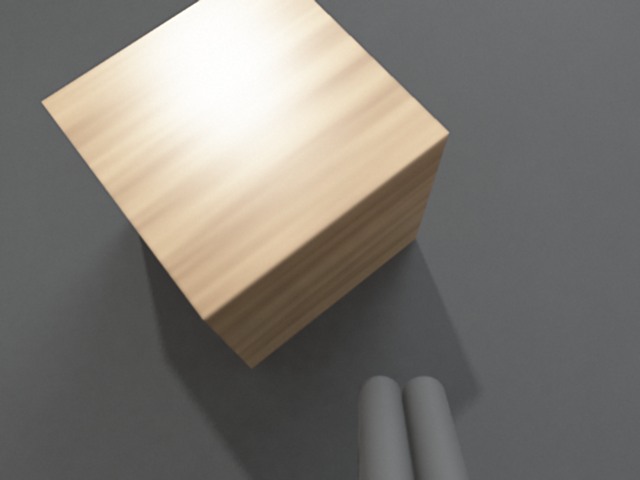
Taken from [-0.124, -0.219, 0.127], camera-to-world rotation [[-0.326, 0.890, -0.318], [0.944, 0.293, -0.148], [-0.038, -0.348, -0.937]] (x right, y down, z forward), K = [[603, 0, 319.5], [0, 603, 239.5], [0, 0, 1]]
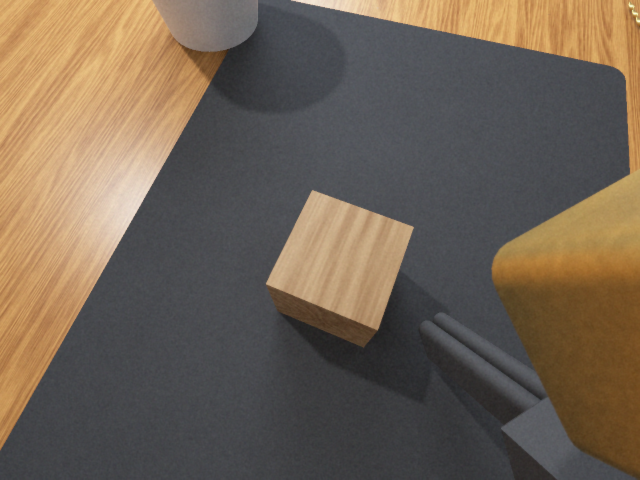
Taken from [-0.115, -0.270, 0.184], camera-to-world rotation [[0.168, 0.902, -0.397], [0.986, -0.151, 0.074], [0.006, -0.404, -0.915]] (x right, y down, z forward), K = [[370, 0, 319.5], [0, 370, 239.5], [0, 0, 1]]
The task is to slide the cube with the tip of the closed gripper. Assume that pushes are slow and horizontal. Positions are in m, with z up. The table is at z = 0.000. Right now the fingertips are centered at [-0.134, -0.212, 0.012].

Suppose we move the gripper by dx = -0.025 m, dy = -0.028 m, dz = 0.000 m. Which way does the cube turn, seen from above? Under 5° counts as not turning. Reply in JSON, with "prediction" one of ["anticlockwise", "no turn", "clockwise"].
{"prediction": "no turn"}
